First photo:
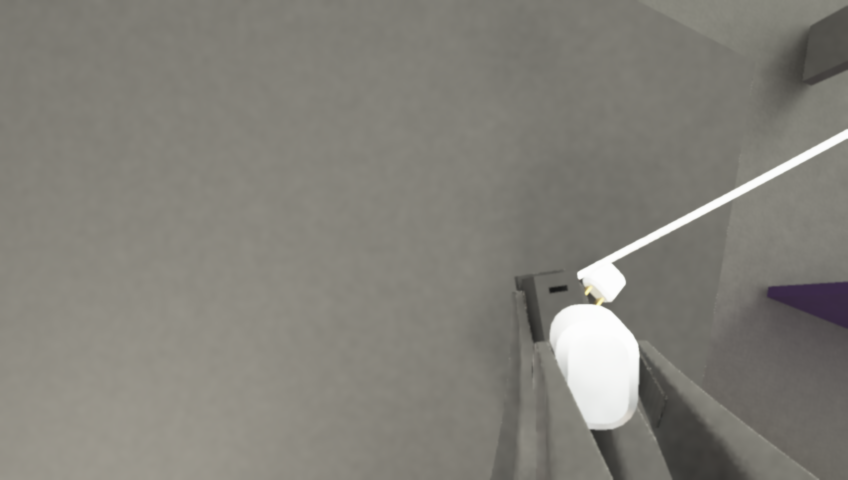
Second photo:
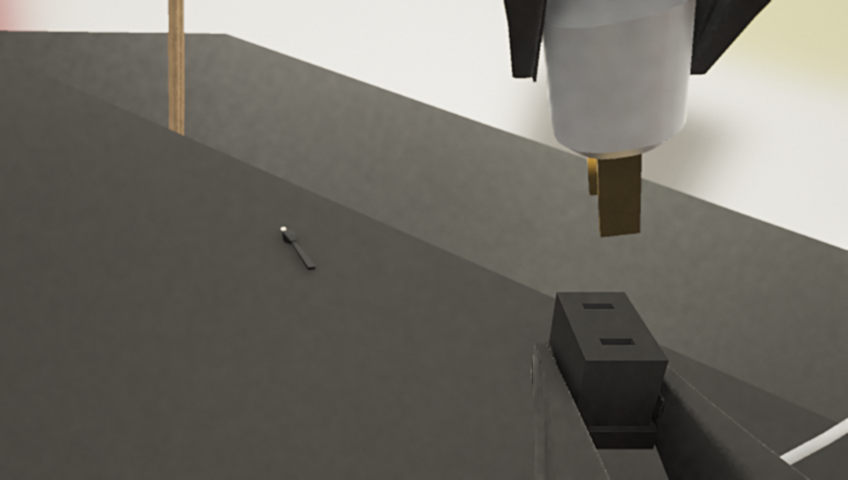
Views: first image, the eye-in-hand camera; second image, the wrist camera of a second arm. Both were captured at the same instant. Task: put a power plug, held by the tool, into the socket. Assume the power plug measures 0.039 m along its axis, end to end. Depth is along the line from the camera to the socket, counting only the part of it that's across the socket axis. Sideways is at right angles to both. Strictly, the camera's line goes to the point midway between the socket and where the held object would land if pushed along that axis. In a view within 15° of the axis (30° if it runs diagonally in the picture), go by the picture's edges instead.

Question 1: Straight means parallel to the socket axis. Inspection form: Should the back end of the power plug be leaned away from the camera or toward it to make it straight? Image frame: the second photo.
The back end should be leaned 15° away from the camera.
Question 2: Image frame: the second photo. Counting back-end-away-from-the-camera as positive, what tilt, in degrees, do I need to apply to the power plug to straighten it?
15 degrees
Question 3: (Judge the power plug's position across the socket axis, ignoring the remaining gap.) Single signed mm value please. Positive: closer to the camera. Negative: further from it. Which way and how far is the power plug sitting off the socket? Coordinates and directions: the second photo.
9.2
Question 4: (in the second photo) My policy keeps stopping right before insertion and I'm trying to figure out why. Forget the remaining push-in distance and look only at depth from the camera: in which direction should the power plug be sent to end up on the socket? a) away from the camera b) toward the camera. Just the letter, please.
a
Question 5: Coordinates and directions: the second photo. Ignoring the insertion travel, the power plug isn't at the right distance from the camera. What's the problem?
It's too close to the camera.
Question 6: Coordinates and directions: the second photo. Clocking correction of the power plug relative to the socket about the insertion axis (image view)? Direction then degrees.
CCW 8 deg
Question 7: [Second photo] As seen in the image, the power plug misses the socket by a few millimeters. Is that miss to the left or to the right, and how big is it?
To the left, 3.2 mm
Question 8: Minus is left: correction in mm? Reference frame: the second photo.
3.2 mm
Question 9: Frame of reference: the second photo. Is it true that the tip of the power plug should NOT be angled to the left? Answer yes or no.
no
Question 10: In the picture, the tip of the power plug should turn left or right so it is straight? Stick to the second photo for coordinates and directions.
left
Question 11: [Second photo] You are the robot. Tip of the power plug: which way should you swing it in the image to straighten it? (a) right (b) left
b
